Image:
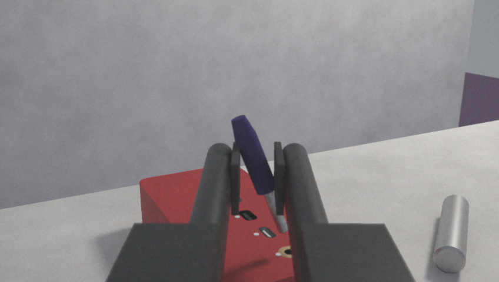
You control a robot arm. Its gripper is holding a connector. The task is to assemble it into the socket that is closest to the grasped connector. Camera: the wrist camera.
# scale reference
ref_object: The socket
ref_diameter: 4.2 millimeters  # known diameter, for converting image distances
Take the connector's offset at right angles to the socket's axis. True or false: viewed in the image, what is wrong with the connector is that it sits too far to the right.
False
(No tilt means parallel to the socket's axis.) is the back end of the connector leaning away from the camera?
no
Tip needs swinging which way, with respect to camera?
Toward the camera.
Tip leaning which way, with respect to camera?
Away from the camera.
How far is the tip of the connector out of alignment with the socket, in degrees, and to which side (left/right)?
21 degrees, right
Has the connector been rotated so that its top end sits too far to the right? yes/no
no
